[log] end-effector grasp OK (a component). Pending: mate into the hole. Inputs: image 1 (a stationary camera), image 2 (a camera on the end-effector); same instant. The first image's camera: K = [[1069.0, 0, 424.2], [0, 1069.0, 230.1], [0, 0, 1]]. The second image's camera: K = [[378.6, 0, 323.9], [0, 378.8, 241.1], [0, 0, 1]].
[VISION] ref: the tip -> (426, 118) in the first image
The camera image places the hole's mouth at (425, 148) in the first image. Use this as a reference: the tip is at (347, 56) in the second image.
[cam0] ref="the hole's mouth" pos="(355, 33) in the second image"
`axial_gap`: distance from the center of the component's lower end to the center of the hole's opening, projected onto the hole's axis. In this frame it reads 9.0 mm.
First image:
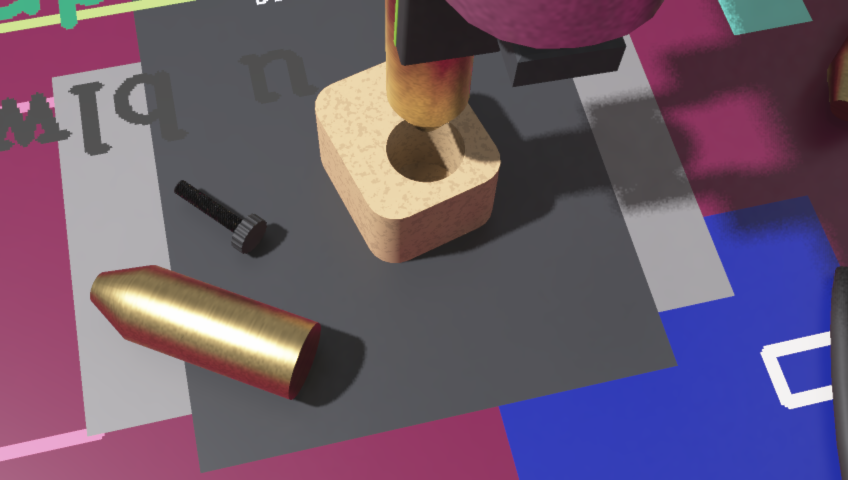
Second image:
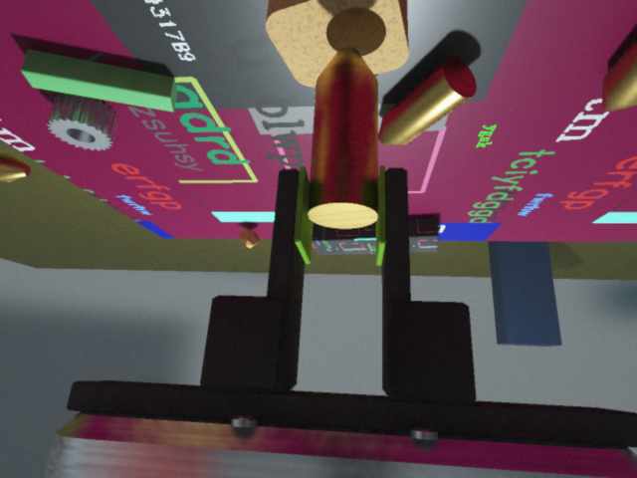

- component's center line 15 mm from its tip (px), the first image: (428, 79)
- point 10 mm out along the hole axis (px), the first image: (426, 124)
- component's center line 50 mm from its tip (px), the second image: (342, 212)
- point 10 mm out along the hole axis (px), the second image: (355, 60)
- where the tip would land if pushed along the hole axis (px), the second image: (348, 32)
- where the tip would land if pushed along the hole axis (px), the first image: (425, 139)
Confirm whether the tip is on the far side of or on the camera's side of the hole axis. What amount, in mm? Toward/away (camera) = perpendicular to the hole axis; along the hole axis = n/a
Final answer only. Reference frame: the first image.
far side, 2.3 mm
